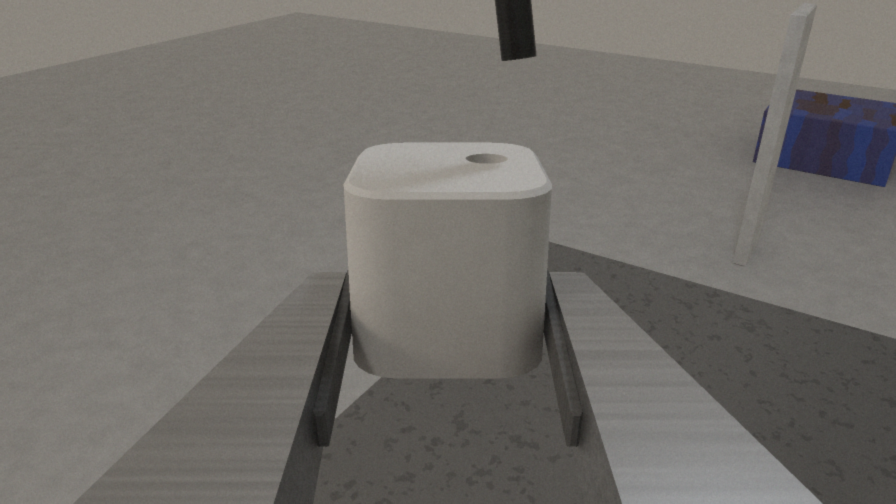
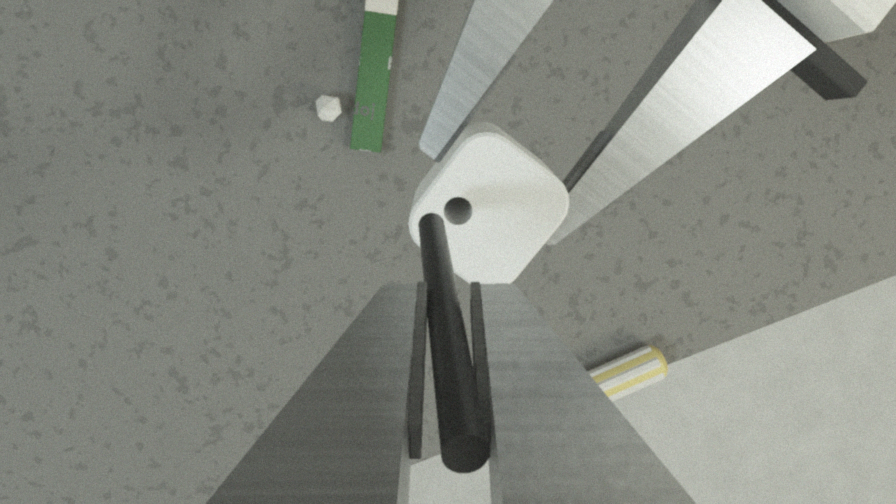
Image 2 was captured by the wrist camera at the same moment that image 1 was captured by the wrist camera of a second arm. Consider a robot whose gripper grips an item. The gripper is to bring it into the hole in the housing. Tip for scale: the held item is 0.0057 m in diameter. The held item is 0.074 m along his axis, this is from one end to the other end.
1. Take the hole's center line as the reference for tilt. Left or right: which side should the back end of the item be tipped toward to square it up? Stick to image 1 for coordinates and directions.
Right

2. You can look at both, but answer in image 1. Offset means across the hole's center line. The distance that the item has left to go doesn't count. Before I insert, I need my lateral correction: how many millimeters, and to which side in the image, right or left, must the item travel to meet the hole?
5 mm, left

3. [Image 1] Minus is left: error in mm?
5 mm

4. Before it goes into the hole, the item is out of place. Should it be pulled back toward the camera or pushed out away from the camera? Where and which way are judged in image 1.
Pulled back

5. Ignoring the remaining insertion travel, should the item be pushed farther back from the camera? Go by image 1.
No.

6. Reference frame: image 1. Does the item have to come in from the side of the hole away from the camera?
Yes

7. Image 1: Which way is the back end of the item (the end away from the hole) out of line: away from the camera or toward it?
Away from the camera

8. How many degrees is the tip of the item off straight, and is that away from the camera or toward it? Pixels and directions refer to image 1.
3°, toward the camera
